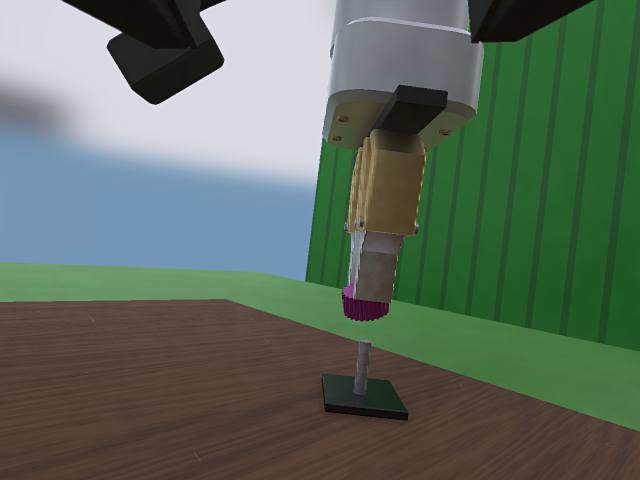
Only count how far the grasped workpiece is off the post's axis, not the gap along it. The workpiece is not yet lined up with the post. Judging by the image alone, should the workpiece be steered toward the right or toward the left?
Toward the right

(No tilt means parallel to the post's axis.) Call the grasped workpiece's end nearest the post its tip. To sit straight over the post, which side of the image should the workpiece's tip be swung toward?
Left

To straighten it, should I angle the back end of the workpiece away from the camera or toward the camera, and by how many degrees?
Away from the camera, 18.8 degrees

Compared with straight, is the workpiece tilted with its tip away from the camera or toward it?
It's tilted with its tip away from the camera.

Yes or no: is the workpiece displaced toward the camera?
No

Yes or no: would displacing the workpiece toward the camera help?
Yes
